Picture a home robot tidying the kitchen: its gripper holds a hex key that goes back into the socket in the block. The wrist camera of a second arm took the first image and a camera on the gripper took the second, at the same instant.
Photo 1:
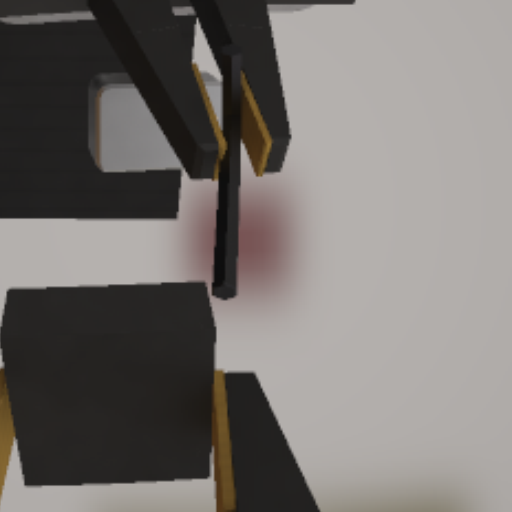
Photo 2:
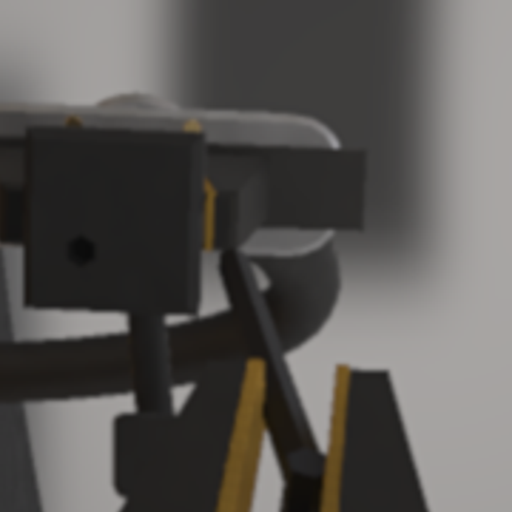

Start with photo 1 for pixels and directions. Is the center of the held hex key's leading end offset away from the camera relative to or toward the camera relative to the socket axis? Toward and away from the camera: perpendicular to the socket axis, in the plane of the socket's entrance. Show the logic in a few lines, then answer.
Photo 1: leading end at x=224, y=292, socket at x=79, y=335
Photo 2: leading end at x=232, y=260, socket at x=81, y=251
Let g be the gap along the axis, d the offset away from photo 1's camera, and s the offset to the right in photo 1
s ≈ 28.3 mm
In photo 1 it looks 9.4 mm out along the axis: 0.59 g - 0.79 d + 0.14 s = 9.4
In photo 2 it looks 18.9 mm across the axis (down is positive): -0.65 d + 0.76 s = 18.9
Solving: g = 14.6 mm, d = 4.0 mm
Answer: away
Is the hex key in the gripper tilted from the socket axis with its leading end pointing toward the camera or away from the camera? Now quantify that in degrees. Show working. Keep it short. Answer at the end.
Leading end at x=224, y=292
50 mm back along its center line: x=231, y=136
If it were straight, that would be at x=196, y=187
The difference has a component of 51.3 px toward the camera
At about 3.6 px/mm, that's 51.3 / 3.6 = 14.2 mm
Its tail end leans asin(14.2 / 50) = 16° that way, so its leading end points away from the camera
Answer: away, 16°
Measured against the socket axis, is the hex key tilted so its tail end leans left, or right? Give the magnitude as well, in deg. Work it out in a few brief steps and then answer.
Leading end at x=224, y=292
50 mm back along its center line: x=231, y=136
If it were straight, that would be at x=196, y=187
The difference has a component of 36.4 px right
At about 3.92 px/mm, that's 36.4 / 3.92 = 9.3 mm
Its tail end leans asin(9.3 / 50) = 11° that way, so its leading end points left
Answer: right, 11°
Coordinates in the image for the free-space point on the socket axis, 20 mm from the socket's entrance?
x=81, y=277
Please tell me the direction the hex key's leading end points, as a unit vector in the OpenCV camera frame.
[-0.07, 0.69, -0.72]
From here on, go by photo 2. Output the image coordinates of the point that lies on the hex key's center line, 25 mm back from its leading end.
x=257, y=337
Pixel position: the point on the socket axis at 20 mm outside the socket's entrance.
x=61, y=270
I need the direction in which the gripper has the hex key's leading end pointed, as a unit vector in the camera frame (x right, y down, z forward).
[-0.31, -0.37, 0.88]
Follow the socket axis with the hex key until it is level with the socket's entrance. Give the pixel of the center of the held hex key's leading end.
x=233, y=247
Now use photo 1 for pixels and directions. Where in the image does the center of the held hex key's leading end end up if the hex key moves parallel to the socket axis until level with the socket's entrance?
x=235, y=336
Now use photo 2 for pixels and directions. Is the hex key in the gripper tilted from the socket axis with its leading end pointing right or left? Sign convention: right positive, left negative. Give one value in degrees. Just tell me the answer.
-8
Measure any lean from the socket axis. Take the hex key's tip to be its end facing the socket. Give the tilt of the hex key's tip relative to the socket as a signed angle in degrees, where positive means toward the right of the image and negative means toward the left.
-8°
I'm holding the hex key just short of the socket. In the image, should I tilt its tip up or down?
Down
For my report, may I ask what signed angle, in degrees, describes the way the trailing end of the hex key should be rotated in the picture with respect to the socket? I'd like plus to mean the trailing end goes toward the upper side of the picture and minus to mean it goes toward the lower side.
+18°
